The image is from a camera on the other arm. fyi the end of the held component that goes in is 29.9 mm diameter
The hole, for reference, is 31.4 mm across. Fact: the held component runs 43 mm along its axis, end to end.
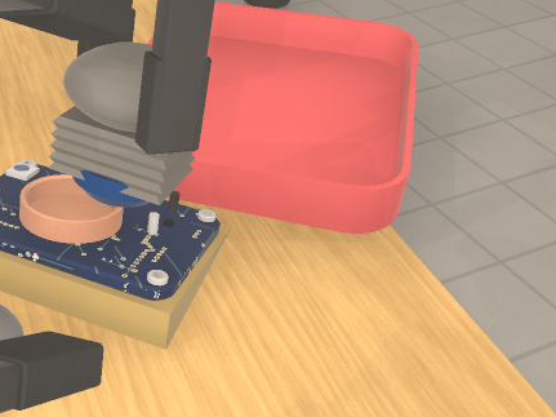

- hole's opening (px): [72, 196]
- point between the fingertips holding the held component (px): [131, 113]
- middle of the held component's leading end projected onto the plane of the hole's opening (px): [114, 236]

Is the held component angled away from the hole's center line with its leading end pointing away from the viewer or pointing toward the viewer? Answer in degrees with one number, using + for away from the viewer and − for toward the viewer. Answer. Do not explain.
2

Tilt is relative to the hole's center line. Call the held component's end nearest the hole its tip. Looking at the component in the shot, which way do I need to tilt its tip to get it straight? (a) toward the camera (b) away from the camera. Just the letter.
a

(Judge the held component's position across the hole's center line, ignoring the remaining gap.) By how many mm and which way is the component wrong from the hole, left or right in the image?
15 mm right

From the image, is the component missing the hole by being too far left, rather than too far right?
No

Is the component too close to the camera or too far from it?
Too close

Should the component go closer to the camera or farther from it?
Farther

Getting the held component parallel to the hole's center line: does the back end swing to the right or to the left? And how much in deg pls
left, 2 degrees

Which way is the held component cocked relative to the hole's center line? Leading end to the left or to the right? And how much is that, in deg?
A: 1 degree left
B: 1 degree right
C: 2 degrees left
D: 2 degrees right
C
